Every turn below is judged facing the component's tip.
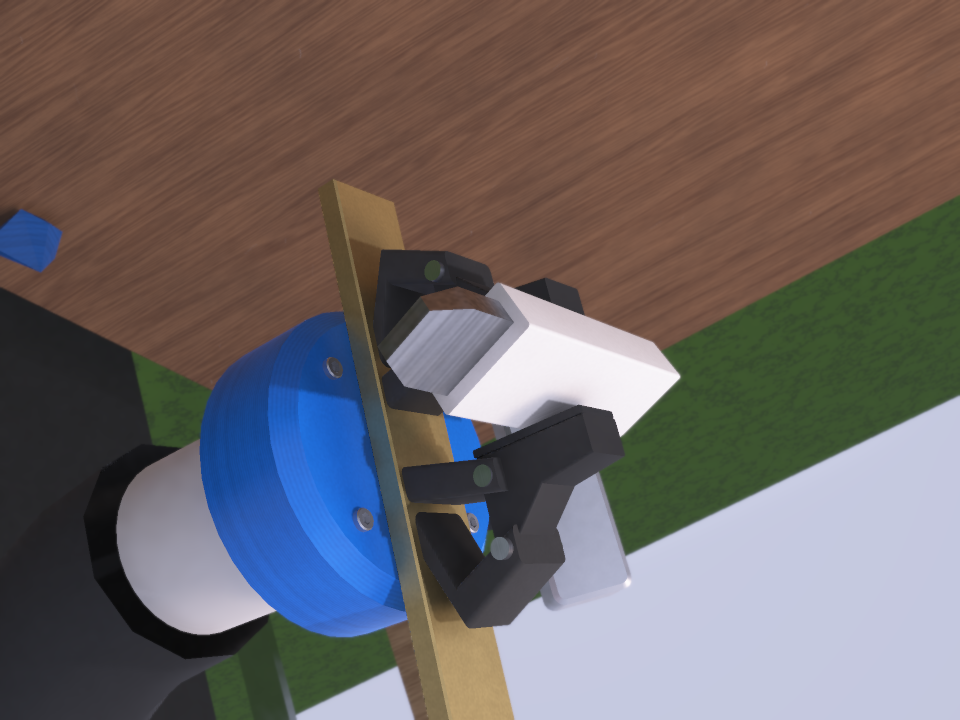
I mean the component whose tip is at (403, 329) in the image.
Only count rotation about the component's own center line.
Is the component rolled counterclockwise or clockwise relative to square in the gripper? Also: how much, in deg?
22 deg counterclockwise
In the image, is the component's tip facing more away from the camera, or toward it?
Toward
